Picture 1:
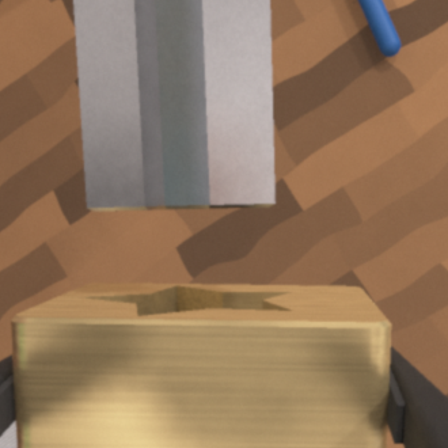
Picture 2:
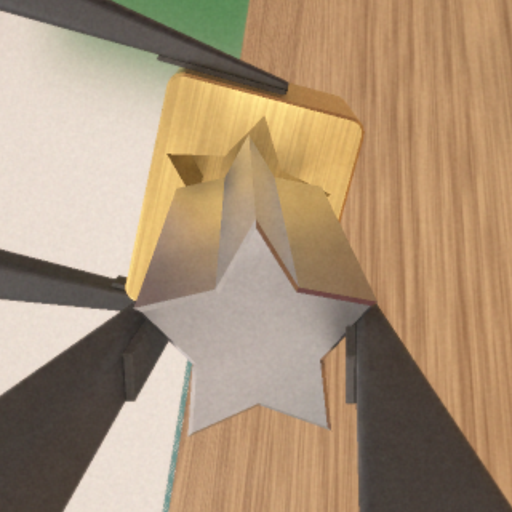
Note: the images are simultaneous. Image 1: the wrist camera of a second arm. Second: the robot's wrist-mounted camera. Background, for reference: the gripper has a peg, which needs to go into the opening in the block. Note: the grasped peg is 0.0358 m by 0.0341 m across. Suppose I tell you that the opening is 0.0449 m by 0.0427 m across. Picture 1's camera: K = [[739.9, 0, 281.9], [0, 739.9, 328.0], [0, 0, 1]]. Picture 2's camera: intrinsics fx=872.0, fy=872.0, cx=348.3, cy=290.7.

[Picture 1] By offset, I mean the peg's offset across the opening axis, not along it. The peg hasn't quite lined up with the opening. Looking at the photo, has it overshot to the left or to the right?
It has overshot to the left.
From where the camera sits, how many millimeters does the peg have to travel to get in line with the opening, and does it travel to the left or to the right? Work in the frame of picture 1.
2 mm, to the right
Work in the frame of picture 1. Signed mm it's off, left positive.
2 mm
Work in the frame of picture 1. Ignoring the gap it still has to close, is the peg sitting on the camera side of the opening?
No
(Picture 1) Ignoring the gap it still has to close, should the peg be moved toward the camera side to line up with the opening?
Yes
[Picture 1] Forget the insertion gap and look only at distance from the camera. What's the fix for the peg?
Move it toward the camera.
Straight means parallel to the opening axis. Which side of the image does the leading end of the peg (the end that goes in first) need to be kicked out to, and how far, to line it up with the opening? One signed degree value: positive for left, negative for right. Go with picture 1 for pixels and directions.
2°
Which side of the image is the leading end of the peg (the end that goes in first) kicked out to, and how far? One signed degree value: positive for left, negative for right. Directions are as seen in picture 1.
-2°
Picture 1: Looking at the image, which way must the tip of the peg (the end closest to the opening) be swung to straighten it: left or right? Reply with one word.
left
